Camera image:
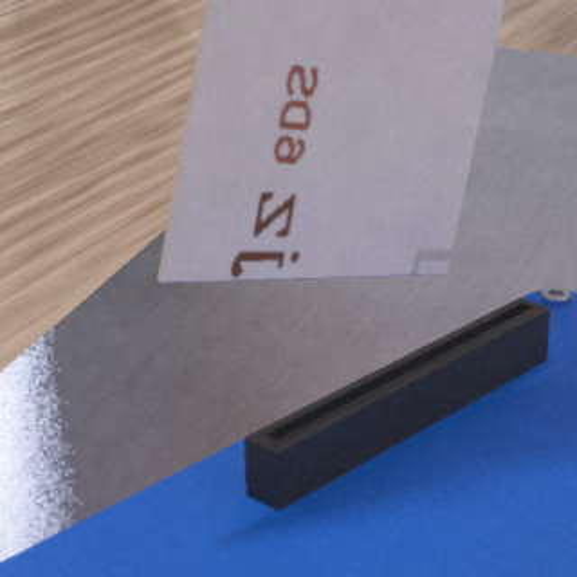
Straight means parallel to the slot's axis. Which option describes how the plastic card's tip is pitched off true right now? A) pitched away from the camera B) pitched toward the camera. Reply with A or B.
B
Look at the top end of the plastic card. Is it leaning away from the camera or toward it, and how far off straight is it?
Away from the camera, 12 degrees
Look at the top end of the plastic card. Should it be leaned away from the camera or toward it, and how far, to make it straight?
Toward the camera, 12 degrees
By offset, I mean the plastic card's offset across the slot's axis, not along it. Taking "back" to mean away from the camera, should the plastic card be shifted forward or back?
back
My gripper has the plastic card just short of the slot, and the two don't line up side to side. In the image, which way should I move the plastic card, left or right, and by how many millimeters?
Right, 12 mm
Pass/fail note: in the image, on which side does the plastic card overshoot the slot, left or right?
Left
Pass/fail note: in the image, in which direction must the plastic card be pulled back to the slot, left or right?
Right
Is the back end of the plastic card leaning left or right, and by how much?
Right, 11°
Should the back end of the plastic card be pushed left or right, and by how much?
Left, 11°
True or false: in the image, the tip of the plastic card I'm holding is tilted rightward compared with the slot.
False
